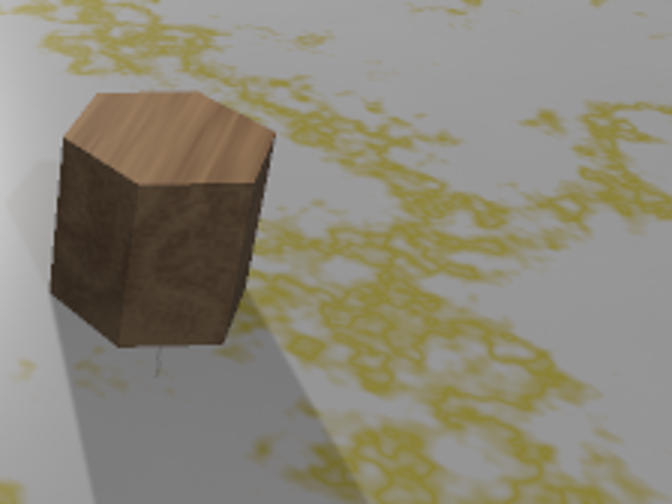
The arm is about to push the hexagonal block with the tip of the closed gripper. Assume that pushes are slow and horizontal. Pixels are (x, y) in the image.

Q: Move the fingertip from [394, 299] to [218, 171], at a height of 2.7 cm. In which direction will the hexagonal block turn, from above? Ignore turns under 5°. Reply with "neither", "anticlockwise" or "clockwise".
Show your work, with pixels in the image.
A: In the image, it goes mostly left.
The center of mass is at [158, 215]. Projected to the push's height, it's at [164, 172].
The push's line passes above the center of mass.
Pushing left, above the center of mass, turns it counterclockwise.
Answer: anticlockwise
